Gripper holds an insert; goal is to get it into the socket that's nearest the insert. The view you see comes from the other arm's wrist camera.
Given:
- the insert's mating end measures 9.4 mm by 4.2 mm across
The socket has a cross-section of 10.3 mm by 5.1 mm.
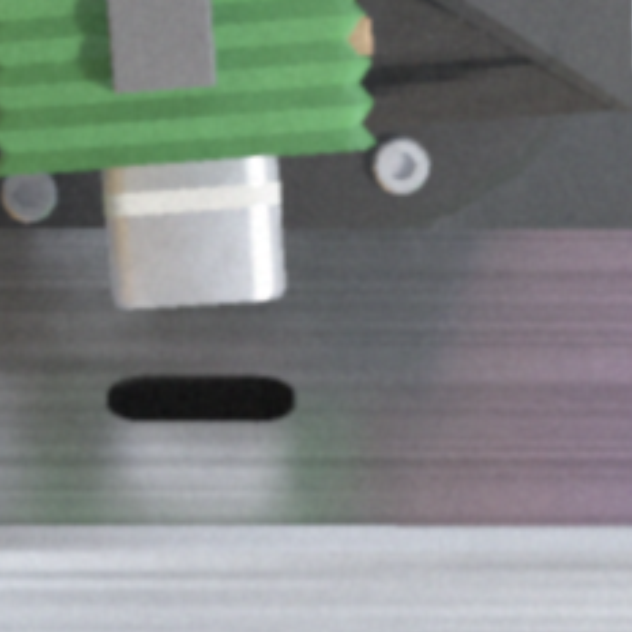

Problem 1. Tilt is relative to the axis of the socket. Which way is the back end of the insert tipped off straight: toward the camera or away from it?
The back end is tipped away from the camera.

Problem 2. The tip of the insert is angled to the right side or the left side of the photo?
It is angled to the right side.

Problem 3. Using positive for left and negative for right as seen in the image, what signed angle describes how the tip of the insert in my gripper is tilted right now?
-4°

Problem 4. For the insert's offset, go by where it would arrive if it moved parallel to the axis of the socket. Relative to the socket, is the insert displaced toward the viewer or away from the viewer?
Away from the viewer

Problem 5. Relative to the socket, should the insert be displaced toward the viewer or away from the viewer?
Toward the viewer
